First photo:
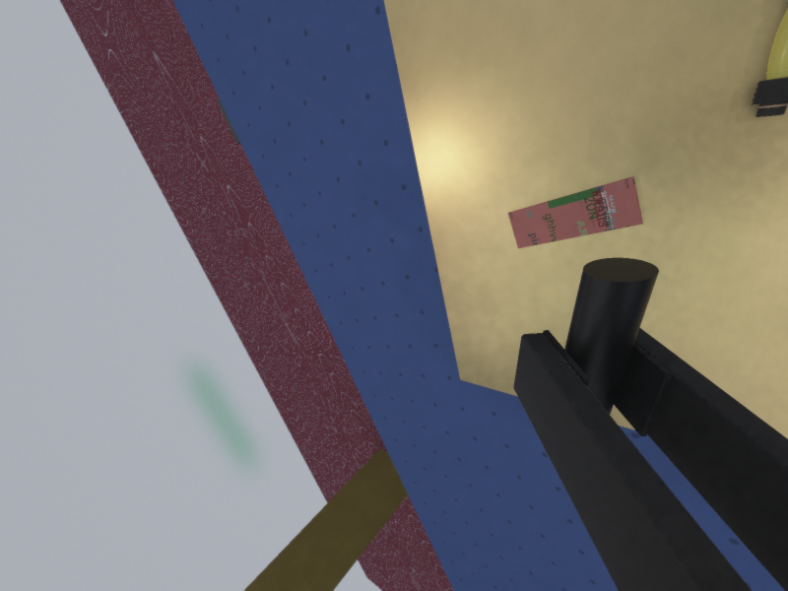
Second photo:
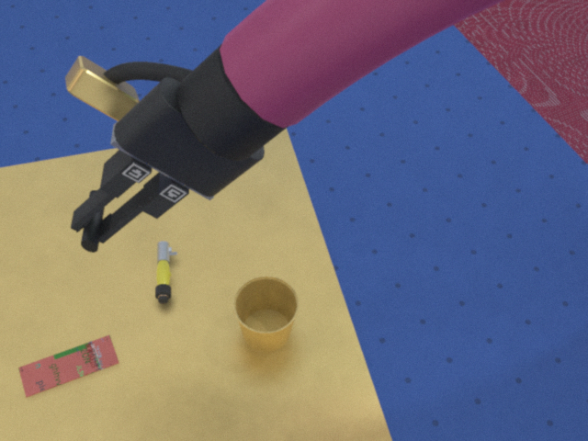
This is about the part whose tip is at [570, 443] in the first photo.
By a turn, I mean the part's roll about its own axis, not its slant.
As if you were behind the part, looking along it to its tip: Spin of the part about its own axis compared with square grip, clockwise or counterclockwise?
Counterclockwise

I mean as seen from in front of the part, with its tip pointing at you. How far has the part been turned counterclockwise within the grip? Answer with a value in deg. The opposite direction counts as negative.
-24.1

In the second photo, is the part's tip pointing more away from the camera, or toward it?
Toward

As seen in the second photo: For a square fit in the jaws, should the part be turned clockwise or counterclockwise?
Counterclockwise

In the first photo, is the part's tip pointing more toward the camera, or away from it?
Away

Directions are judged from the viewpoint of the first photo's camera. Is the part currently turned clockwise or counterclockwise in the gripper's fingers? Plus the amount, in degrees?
Counterclockwise, 24.1°
